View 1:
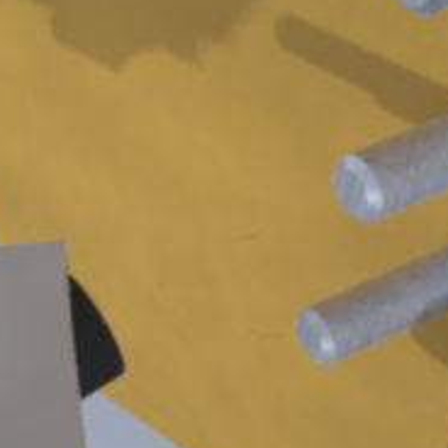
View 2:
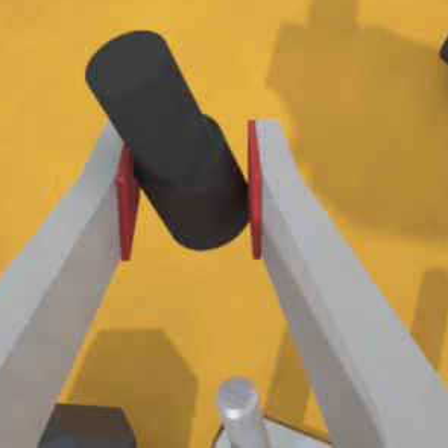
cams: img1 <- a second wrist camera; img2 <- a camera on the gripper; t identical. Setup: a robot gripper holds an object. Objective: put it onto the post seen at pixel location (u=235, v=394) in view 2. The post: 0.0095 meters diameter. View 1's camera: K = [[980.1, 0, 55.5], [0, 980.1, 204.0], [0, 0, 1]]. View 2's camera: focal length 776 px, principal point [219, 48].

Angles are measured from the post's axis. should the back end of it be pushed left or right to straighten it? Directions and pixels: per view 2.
right

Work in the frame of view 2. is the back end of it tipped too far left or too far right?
left

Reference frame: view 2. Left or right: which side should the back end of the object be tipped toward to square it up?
Right

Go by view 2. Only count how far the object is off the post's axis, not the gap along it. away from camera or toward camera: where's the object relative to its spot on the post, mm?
away from camera, 32.6 mm

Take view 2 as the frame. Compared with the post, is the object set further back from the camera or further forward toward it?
Further back

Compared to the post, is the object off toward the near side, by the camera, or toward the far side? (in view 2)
Toward the far side, 32.6 mm.
